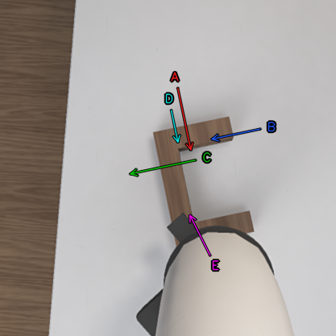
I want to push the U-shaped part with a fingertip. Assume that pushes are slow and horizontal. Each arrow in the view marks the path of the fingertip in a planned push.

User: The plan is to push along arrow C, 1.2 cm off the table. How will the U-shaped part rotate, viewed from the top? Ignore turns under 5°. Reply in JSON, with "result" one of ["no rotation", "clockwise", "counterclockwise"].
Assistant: {"result": "counterclockwise"}
